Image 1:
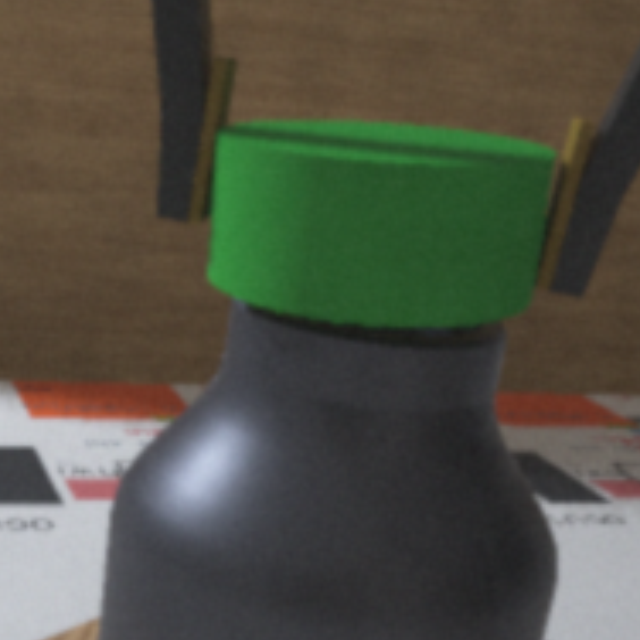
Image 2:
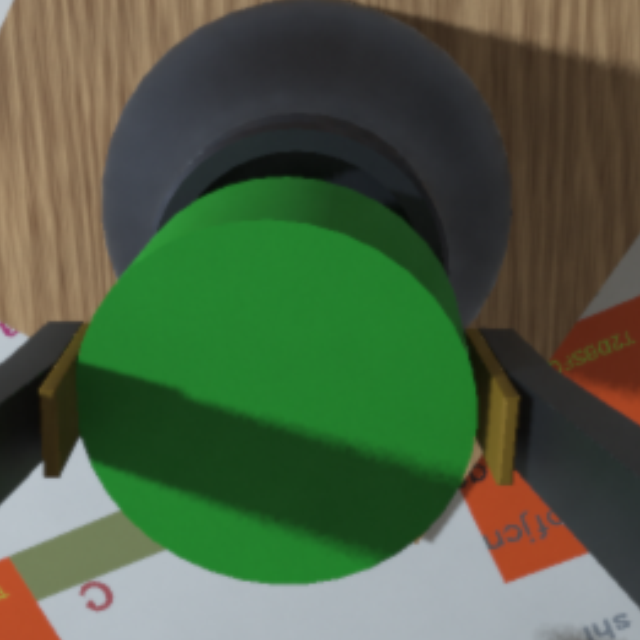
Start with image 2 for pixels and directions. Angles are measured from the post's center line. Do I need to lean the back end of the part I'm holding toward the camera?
Yes.

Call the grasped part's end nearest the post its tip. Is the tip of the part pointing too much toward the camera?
Yes

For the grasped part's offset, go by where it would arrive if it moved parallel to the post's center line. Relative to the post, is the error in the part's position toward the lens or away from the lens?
Away from the lens

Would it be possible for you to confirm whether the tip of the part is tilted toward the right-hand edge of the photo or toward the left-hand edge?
It is tilted toward the right-hand edge.

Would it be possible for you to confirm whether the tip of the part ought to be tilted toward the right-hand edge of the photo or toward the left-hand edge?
It ought to be tilted toward the left-hand edge.

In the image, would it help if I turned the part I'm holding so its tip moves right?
No
